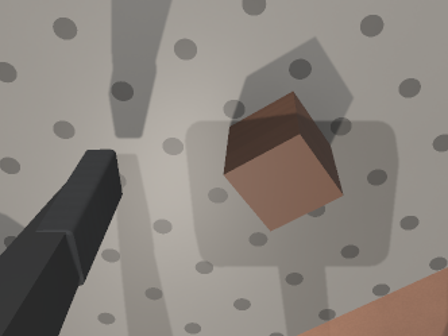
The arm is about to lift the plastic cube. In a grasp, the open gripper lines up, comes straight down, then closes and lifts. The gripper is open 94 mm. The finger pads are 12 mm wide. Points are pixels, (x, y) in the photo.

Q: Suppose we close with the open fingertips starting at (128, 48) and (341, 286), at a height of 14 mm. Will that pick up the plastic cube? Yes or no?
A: Yes
